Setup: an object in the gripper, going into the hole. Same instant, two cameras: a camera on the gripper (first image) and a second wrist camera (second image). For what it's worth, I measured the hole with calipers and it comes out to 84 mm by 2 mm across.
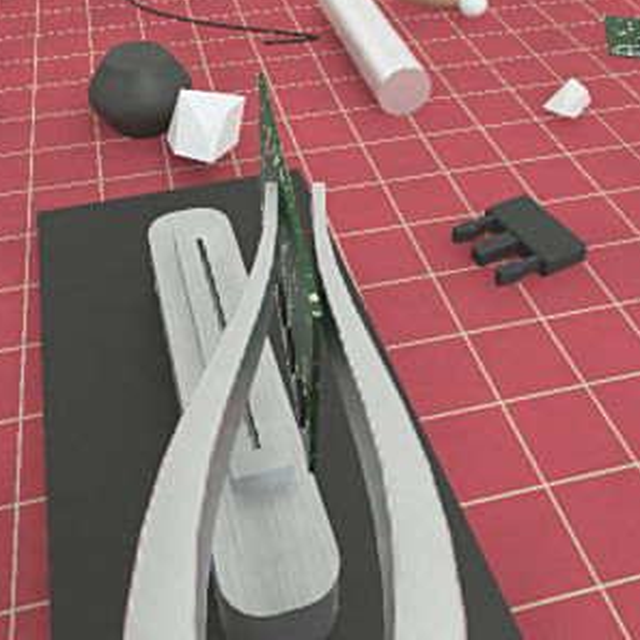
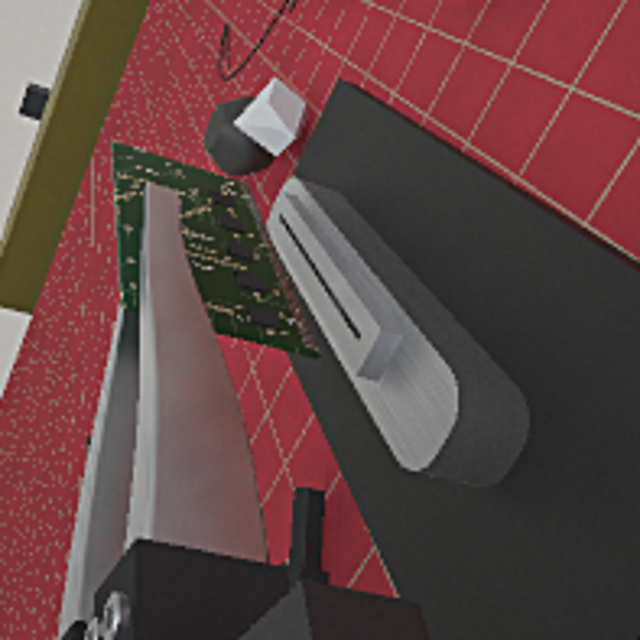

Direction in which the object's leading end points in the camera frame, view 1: [-0.01, 0.82, 0.57]
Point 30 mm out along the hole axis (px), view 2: [233, 241]
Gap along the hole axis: 26.9 mm
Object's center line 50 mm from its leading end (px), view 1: [283, 171]
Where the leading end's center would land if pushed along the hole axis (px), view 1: [284, 393]
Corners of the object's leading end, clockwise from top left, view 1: [261, 221], [267, 221], [314, 465], [306, 466]
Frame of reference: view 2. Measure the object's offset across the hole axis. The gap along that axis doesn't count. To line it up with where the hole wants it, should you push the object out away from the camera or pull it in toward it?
Push out
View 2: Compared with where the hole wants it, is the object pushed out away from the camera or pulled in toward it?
Pulled in
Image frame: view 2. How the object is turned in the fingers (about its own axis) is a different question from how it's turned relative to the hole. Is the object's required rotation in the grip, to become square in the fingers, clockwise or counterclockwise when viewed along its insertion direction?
Clockwise
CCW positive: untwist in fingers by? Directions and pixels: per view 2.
-9°
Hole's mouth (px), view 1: [224, 328]
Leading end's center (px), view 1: [283, 324]
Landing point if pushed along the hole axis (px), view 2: [356, 279]
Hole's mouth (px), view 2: [312, 266]
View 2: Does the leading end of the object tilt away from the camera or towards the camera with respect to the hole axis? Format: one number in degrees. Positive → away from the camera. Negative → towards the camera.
2
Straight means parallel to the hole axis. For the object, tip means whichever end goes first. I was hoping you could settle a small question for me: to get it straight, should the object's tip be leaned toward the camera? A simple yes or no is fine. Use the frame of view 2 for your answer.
Yes
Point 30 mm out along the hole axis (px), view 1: [219, 253]
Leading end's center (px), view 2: [277, 255]
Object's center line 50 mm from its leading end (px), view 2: [116, 208]
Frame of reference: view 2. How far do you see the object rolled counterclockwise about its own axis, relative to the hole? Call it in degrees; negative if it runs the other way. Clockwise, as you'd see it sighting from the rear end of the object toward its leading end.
-7
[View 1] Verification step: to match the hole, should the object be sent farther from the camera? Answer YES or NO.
YES
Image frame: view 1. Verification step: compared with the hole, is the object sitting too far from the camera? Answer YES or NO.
NO
